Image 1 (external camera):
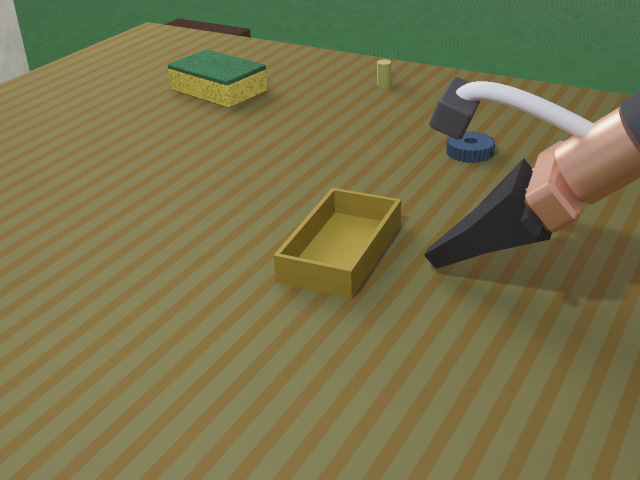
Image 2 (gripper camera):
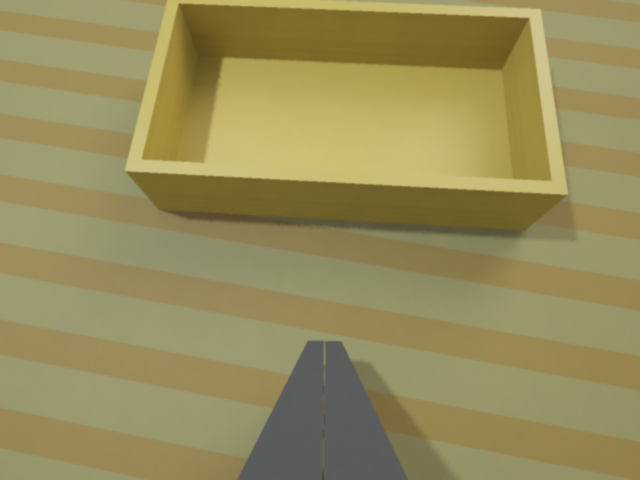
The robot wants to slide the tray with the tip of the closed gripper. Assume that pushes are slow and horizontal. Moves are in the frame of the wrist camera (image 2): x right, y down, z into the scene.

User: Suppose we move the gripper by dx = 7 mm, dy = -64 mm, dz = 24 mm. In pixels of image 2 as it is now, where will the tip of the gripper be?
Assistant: (343, 148)

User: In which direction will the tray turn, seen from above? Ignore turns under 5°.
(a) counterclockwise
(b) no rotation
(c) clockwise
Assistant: b
